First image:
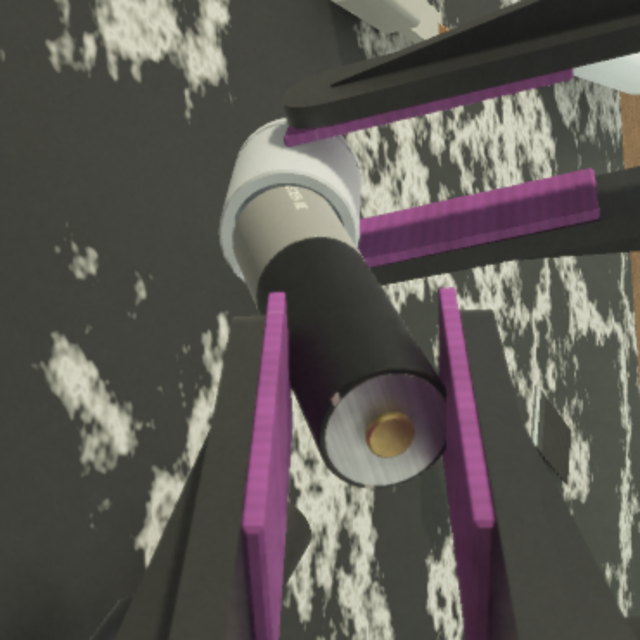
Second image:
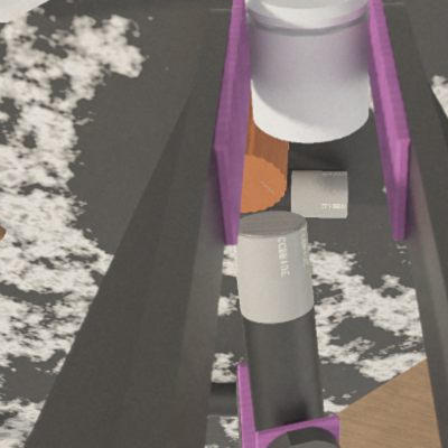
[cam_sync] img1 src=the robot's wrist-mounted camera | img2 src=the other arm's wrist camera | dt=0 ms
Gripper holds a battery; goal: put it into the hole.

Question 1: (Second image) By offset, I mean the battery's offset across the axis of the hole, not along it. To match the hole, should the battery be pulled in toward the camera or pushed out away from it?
Pushed out
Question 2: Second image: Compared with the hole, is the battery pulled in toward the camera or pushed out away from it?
Pulled in
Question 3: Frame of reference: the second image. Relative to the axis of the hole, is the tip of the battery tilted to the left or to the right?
left
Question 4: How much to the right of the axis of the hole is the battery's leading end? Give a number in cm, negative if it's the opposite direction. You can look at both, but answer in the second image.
-0.89
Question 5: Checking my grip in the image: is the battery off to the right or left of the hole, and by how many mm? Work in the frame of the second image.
Left, 8.9 mm
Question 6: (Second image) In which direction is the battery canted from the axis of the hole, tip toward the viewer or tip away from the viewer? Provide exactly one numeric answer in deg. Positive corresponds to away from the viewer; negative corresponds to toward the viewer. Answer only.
15
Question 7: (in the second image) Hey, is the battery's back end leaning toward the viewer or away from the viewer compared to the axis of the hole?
toward
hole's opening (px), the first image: [288, 237]
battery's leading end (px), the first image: [285, 237]
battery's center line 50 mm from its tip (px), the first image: [388, 431]
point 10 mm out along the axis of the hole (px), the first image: [284, 266]
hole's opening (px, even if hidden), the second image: [311, 114]
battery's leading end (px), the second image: [268, 222]
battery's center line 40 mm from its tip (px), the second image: [288, 410]
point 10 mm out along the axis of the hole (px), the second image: [312, 161]
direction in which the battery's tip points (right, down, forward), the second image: [-0.09, -0.97, -0.22]
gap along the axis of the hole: 2.11 cm
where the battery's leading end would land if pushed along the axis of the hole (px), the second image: [262, 126]
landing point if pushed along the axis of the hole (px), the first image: [295, 176]
